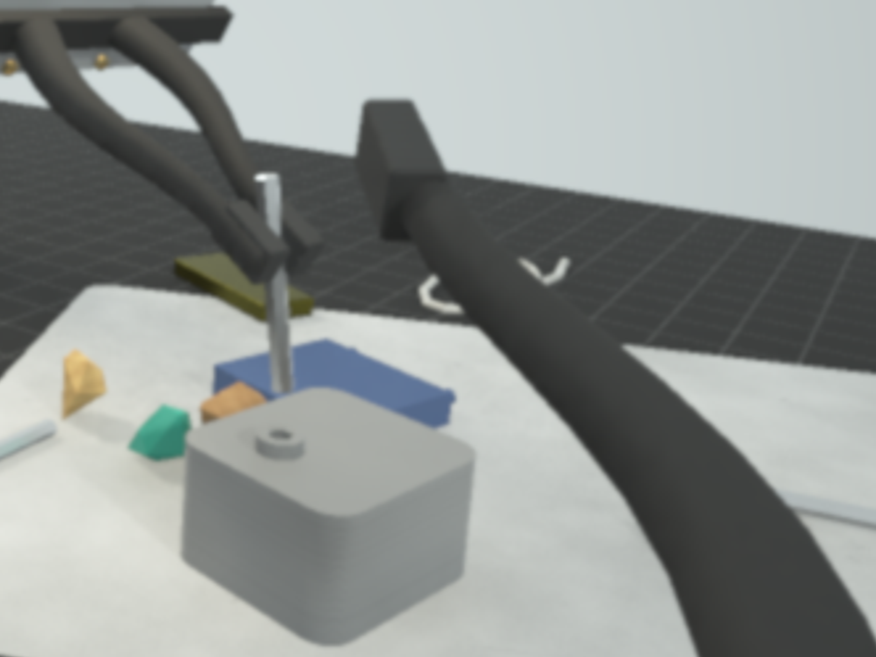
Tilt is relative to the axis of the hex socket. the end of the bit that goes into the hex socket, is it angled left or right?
right

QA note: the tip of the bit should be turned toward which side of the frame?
Left
